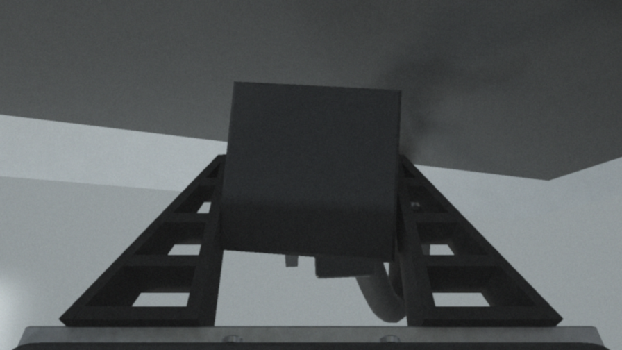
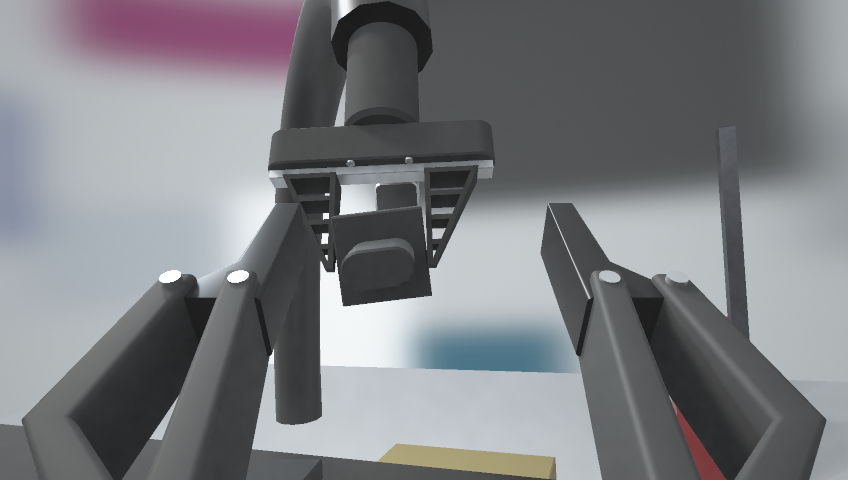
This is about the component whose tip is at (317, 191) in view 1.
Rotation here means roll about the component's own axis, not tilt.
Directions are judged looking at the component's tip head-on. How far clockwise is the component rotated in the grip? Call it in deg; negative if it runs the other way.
-4
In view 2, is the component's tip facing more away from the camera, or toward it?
Toward
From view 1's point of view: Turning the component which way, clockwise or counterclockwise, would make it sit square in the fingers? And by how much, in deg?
Counterclockwise, 4°
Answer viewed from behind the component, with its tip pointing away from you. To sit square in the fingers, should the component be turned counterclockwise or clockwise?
Counterclockwise
